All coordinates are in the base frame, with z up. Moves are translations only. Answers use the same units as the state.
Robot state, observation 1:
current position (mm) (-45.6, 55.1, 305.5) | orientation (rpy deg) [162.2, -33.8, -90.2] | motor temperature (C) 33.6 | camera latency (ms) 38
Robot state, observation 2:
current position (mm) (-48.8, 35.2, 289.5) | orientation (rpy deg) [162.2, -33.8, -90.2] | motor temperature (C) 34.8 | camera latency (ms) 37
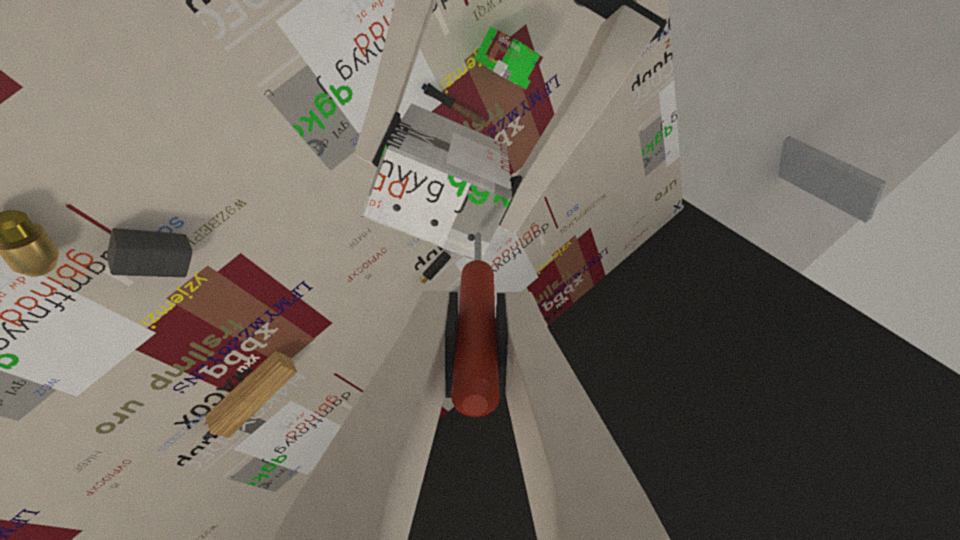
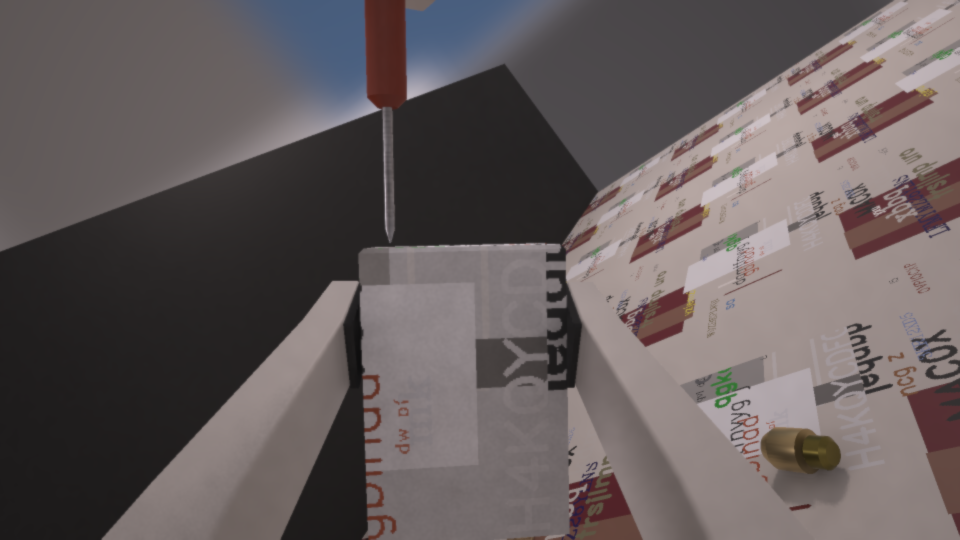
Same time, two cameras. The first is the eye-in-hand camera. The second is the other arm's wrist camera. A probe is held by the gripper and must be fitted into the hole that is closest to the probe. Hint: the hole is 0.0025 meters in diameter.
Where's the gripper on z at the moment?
289.5
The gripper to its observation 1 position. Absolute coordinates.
(-45.6, 55.1, 305.5)
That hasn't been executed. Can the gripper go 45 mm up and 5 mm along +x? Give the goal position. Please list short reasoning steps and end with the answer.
Now at (-48.8, 35.2, 289.5)
Move by (5.0, 0.0, 45.0)
x: -48.8 + 5.0 = -43.8
y: 35.2 + 0.0 = 35.2
z: 289.5 + 45.0 = 334.5
Answer: (-43.8, 35.2, 334.5)
